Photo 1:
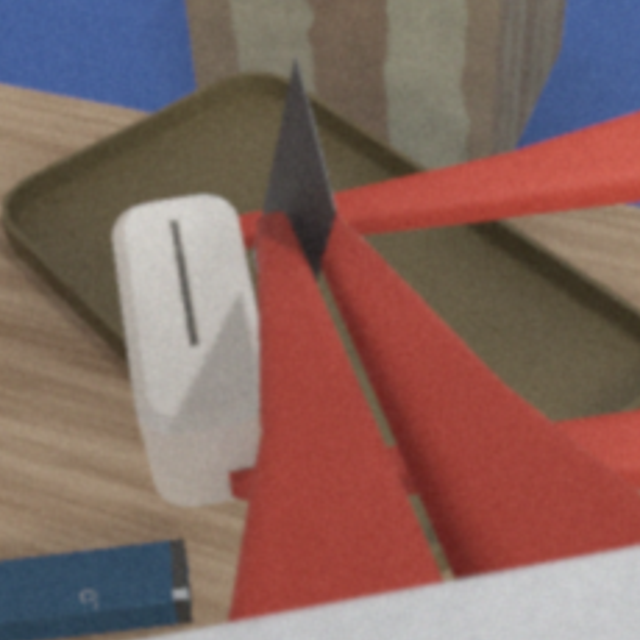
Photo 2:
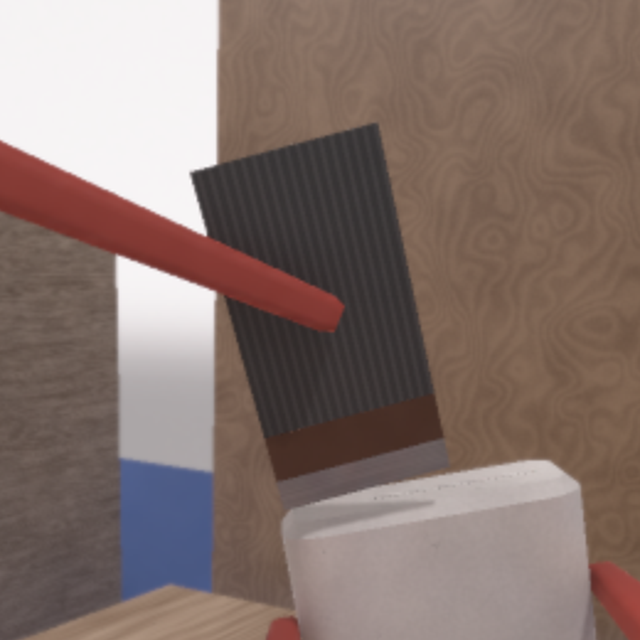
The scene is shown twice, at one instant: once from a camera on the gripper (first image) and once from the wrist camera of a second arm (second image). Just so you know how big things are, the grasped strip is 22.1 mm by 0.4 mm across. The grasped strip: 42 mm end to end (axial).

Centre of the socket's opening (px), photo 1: (183, 279)
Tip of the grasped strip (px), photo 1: (268, 321)
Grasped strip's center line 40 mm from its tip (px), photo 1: (312, 143)
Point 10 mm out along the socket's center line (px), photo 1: (176, 238)
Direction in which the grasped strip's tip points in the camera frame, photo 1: [-0.08, 0.51, 0.86]
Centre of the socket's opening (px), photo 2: (451, 484)
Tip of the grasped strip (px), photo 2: (367, 488)
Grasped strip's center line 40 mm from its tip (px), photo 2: (288, 168)
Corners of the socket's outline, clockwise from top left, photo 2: (369, 497), (531, 469), (533, 471), (369, 499)
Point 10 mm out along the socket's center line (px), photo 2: (441, 413)
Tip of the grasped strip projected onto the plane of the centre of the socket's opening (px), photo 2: (371, 516)
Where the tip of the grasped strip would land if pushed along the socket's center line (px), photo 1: (269, 335)
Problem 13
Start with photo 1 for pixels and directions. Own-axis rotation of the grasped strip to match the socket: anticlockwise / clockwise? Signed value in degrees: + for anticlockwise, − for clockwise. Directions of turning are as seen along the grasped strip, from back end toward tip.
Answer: -1
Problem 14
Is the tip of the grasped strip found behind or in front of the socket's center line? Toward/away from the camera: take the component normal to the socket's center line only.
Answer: In front
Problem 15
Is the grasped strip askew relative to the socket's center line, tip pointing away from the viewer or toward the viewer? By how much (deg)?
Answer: Away, 4°
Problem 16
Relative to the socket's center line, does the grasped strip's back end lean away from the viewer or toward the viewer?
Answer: Toward
